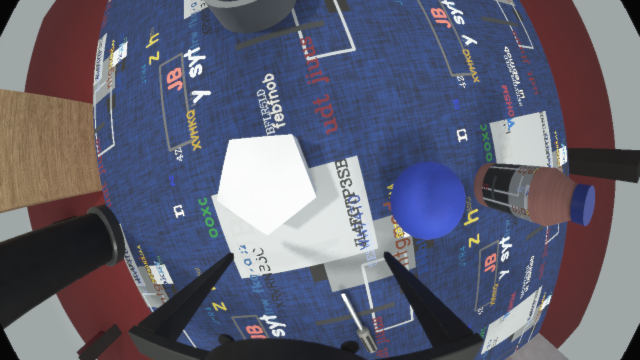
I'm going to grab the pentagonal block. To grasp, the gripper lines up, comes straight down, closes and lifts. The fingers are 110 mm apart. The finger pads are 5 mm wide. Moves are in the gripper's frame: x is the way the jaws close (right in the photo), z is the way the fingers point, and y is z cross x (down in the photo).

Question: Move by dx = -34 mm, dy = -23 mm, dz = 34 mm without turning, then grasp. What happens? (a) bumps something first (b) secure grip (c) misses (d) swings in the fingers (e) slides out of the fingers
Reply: e

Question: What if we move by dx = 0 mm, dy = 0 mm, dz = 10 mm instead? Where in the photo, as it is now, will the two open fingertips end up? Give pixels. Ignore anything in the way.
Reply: (238, 250) and (380, 248)

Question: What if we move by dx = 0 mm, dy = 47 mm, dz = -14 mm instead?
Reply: (238, 315) and (382, 316)

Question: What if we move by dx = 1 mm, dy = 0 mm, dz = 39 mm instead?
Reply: (250, 237) and (372, 236)

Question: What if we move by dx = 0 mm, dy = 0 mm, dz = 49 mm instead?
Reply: (252, 233) and (369, 232)

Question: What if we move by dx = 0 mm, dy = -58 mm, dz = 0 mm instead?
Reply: (225, 177) and (387, 174)
